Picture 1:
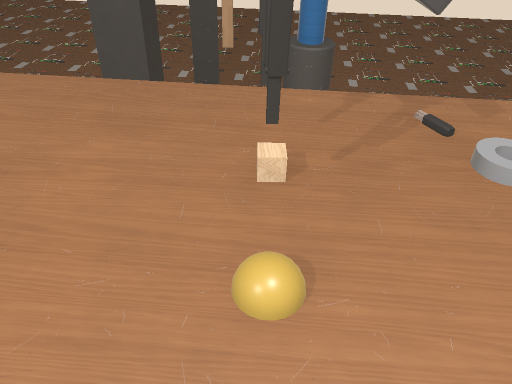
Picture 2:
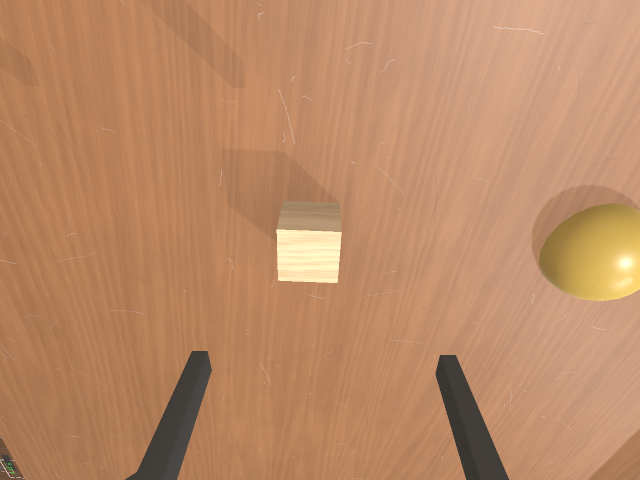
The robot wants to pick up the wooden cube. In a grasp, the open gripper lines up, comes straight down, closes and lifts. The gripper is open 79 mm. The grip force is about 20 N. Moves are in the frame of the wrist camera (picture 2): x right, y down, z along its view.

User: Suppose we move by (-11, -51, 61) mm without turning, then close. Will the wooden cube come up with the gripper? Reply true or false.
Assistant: true

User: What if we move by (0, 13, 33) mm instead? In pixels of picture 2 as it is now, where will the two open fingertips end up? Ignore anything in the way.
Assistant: (232, 365) and (413, 368)
